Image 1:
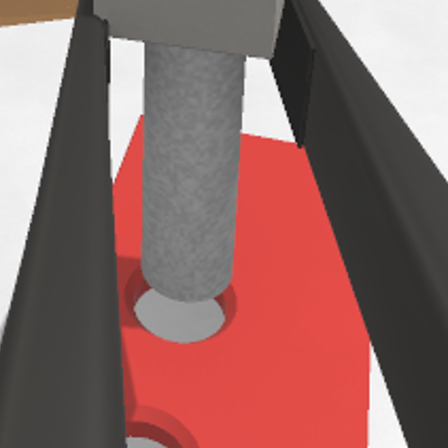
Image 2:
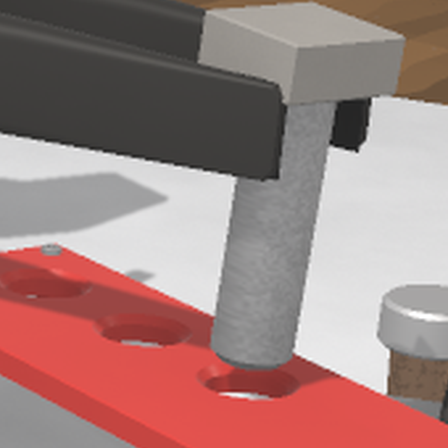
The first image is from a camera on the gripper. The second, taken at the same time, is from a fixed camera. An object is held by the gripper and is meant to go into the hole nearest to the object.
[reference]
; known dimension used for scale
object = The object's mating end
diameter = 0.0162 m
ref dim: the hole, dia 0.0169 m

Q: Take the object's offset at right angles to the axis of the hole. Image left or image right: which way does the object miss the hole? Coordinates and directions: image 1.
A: Image right
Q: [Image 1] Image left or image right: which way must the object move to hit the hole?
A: Image left
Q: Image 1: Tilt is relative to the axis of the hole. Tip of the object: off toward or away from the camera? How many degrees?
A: Toward, 2°
